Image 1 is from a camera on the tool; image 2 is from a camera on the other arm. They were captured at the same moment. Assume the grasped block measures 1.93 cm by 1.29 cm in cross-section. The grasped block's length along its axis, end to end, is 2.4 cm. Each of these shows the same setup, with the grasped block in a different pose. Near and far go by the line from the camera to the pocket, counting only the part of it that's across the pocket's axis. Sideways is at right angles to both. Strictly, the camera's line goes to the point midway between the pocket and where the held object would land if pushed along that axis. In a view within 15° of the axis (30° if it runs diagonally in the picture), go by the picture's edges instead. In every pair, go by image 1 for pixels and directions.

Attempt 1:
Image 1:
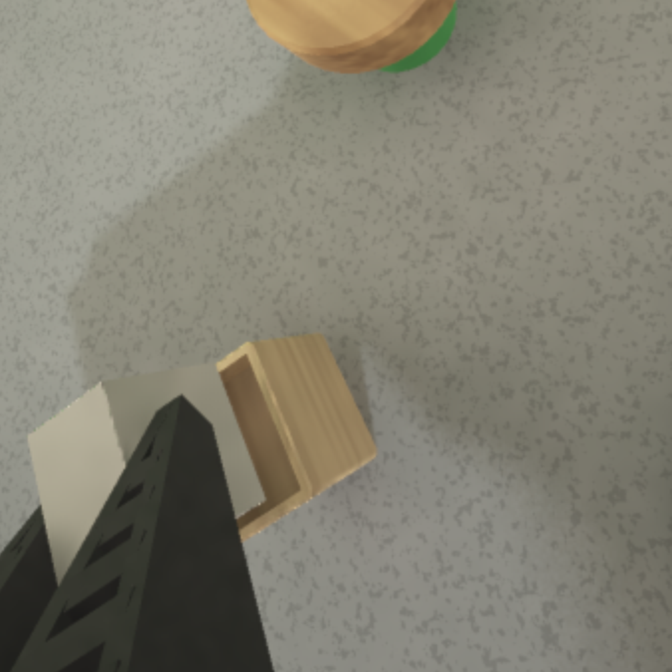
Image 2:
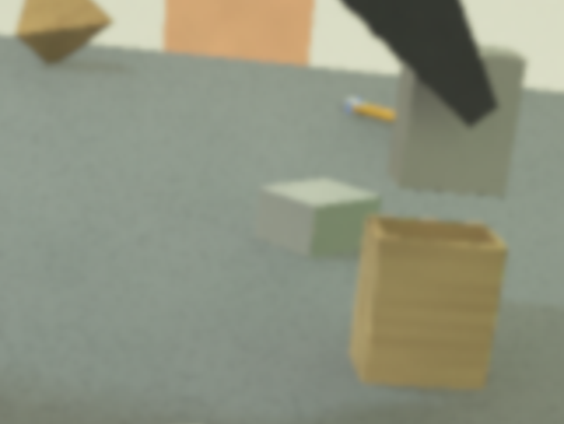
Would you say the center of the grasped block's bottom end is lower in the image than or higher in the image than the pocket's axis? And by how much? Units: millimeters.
Higher, 0.5 mm

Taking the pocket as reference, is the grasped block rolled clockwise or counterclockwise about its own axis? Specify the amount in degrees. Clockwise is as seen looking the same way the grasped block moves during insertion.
0°

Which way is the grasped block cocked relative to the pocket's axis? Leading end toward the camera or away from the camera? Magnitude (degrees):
0°

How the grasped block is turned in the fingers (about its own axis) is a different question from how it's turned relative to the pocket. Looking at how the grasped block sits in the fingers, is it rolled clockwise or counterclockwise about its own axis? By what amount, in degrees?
0°

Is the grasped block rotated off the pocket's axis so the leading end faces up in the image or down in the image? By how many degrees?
0°
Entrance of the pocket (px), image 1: (237, 441)
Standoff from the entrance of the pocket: 8.4 mm

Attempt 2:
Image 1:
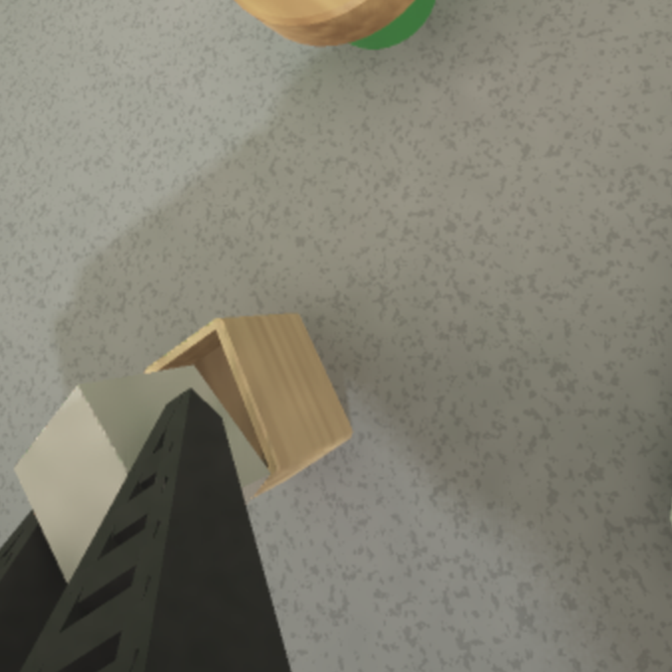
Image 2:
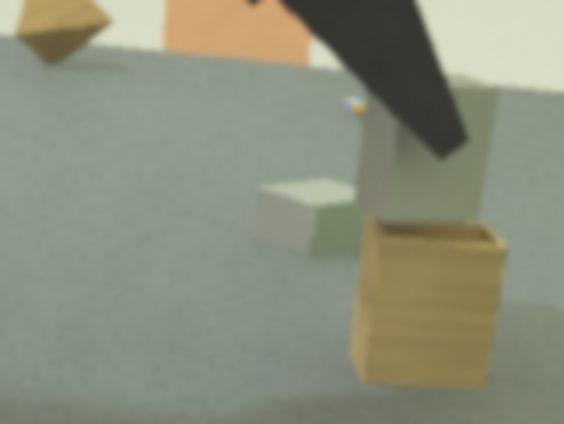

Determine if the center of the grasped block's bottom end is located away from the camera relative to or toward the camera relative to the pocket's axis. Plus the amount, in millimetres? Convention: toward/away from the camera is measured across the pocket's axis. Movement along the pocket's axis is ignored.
Toward, 0.8 mm

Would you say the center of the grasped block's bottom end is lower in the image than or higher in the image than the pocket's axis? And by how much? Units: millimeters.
Lower, 4.1 mm

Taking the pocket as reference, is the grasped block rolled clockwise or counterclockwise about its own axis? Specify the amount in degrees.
Counterclockwise, 17°

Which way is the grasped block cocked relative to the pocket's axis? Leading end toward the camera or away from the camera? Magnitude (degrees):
0°

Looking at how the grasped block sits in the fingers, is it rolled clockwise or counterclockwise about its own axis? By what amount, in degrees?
Counterclockwise, 17°

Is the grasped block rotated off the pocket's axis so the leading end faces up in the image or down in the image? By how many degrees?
0°
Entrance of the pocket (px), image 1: (205, 418)
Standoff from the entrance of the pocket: 2.7 mm

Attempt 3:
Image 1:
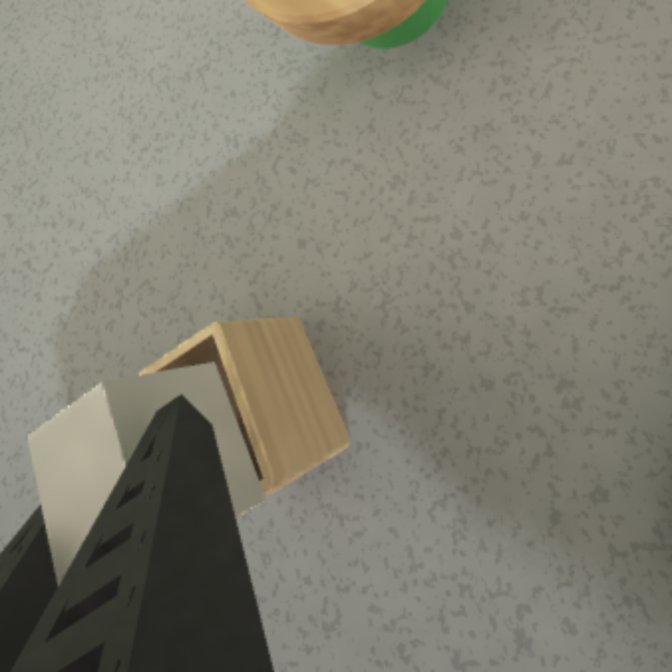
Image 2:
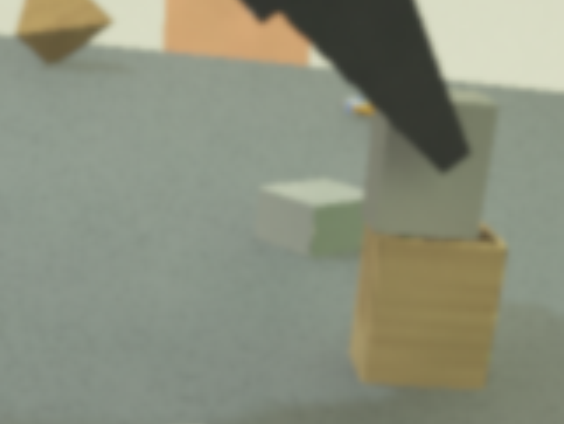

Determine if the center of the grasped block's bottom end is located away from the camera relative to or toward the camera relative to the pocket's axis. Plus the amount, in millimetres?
Toward, 0.6 mm

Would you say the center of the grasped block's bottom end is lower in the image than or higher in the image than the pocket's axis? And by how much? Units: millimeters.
Lower, 3.3 mm

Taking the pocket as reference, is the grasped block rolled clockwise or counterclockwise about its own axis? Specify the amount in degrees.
Counterclockwise, 2°

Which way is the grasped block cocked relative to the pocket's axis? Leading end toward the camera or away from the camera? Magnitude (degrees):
0°

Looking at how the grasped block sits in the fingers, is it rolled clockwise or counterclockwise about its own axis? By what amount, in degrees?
0°

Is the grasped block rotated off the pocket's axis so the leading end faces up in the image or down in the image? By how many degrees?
0°
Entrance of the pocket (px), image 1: (199, 425)
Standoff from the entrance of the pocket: 0.2 mm

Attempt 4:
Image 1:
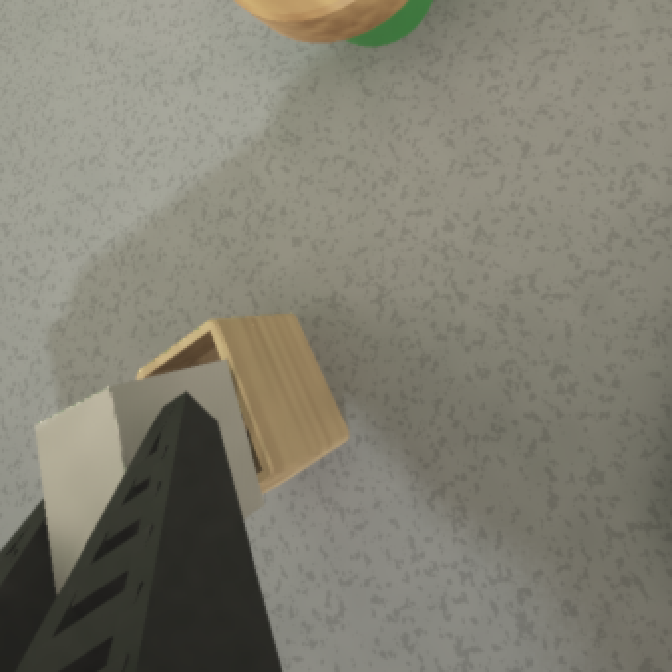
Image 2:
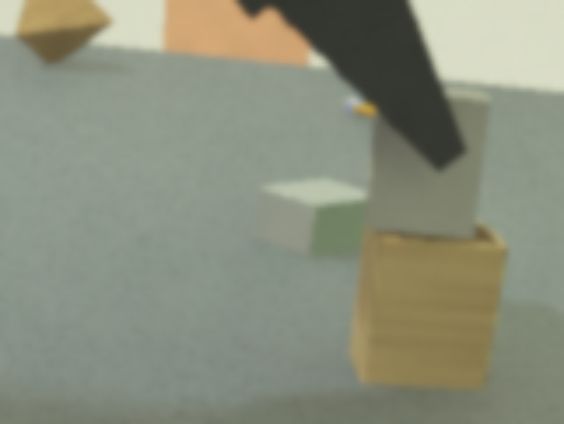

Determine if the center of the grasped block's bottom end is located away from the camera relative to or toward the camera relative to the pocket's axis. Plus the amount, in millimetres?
Toward, 1.9 mm

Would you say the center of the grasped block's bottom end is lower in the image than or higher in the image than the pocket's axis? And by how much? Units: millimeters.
Lower, 3.3 mm

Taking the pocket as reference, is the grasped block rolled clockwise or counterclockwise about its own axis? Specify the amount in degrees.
Clockwise, 8°

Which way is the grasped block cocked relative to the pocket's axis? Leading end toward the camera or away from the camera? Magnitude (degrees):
Toward, 2°

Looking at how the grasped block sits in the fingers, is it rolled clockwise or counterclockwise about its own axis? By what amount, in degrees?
Clockwise, 8°

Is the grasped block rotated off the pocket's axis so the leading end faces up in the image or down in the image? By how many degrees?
Up, 2°
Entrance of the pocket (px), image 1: (199, 421)
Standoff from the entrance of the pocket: 0.6 mm
